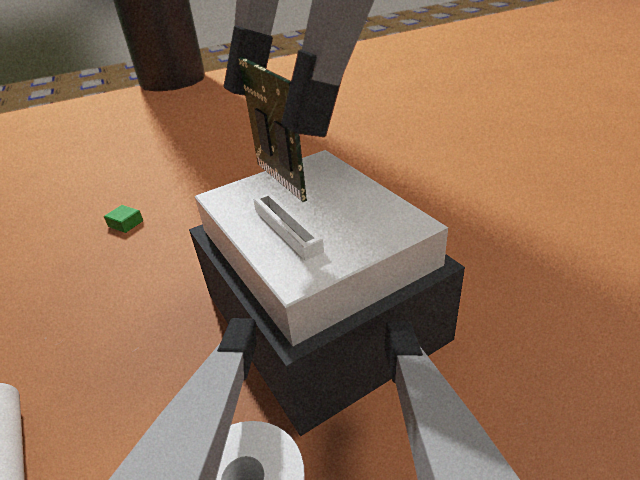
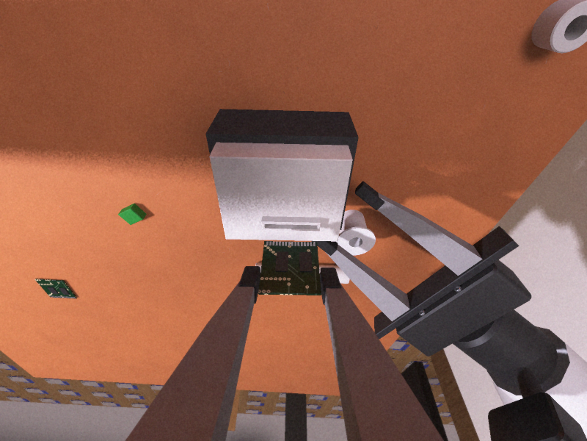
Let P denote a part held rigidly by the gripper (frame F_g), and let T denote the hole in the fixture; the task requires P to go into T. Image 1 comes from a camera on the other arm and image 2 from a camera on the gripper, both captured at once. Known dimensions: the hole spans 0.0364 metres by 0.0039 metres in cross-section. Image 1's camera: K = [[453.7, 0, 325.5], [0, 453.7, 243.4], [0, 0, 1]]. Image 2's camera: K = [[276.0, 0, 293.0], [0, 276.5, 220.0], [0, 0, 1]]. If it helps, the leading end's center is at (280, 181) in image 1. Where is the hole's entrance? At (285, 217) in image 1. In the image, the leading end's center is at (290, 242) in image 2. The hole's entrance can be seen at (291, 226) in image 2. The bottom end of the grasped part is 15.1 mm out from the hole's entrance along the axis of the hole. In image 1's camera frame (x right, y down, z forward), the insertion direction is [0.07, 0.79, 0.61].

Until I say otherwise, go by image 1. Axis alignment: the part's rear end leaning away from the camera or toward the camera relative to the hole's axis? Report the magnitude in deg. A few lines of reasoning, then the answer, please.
If it were straight, the part would be seen about 61° from end-on
It's seen about 61° from end-on
Its rear end leans 61 - 61 = 0°
Answer: 0°
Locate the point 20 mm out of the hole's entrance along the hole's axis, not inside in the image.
(278, 169)
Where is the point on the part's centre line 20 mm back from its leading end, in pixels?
(272, 128)
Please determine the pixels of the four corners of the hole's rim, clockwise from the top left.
(259, 198), (268, 195), (315, 238), (305, 242)
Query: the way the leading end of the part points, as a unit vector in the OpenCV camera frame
[0.07, 0.79, 0.61]
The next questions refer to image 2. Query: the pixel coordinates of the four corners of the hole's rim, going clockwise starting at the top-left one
(264, 224), (317, 225), (317, 229), (264, 228)
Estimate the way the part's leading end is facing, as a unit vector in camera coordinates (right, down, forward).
[0.00, -0.66, 0.75]
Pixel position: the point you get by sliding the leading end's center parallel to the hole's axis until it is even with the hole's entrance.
(291, 226)
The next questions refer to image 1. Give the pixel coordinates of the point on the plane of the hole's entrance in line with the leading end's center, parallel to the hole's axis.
(286, 216)
